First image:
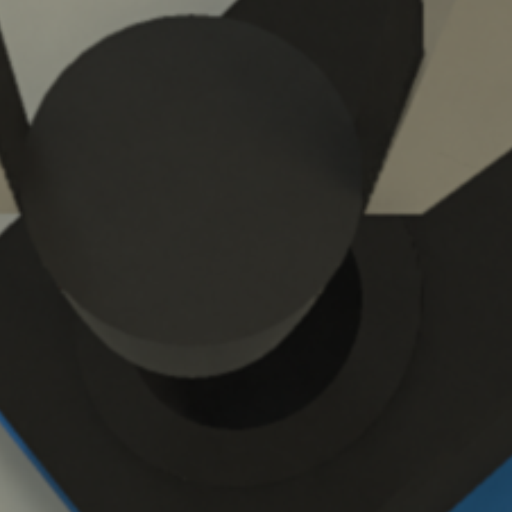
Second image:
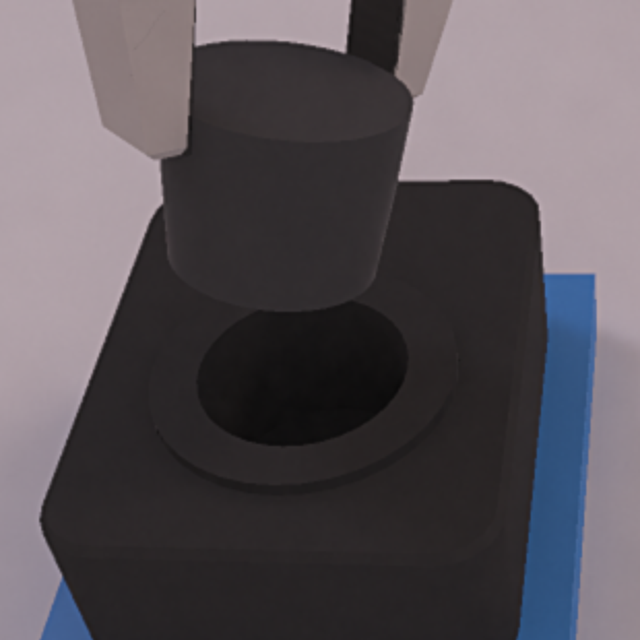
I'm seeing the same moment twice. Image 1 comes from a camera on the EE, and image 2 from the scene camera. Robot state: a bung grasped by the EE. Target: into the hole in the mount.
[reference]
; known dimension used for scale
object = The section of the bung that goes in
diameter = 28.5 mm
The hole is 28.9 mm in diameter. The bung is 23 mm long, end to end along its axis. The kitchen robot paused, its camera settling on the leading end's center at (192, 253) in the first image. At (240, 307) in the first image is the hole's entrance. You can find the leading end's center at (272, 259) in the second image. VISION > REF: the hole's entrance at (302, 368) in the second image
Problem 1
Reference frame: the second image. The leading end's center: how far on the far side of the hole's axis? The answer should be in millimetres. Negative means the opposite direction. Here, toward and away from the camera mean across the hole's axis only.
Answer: 0.8

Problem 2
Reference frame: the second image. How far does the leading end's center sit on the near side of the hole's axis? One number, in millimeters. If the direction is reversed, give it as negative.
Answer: -0.8

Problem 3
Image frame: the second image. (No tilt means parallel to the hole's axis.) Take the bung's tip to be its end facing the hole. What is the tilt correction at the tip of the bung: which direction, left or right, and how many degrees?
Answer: Right, 16°

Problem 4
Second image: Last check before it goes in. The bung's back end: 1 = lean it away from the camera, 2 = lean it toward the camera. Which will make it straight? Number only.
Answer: 2
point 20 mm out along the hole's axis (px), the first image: (186, 258)
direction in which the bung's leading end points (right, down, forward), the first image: [0.00, 0.13, 0.99]
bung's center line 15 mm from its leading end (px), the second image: (281, 147)
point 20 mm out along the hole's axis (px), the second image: (274, 252)
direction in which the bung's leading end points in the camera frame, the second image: [-0.13, 0.80, 0.59]
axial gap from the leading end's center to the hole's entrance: 18.4 mm
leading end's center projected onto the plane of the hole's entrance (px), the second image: (298, 364)
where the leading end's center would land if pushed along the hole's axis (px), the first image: (241, 299)

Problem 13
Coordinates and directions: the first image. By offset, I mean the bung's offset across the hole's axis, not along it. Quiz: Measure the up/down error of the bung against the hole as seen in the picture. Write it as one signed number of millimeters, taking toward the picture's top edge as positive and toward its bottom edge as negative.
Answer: +0.9 mm

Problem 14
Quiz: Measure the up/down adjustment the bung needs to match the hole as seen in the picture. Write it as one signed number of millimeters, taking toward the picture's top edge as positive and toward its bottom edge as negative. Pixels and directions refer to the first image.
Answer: -0.9 mm
